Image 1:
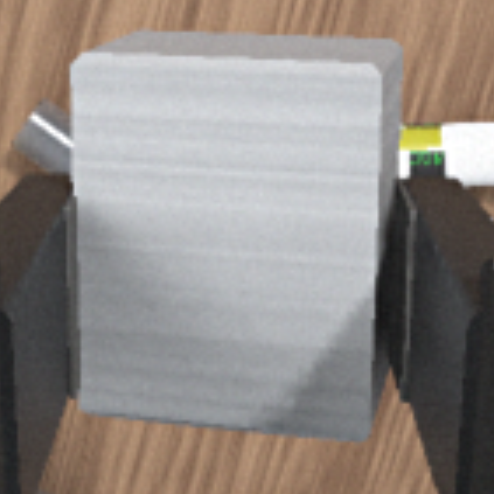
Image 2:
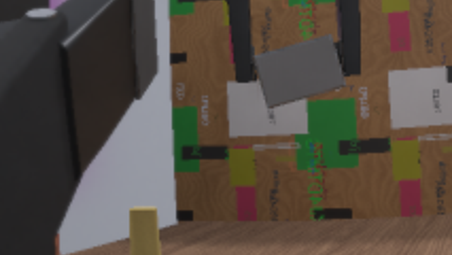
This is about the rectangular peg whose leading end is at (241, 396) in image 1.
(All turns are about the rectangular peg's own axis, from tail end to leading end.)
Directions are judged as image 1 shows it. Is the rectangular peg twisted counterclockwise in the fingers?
No
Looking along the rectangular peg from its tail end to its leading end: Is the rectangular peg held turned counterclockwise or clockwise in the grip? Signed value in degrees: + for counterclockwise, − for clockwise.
-12.4
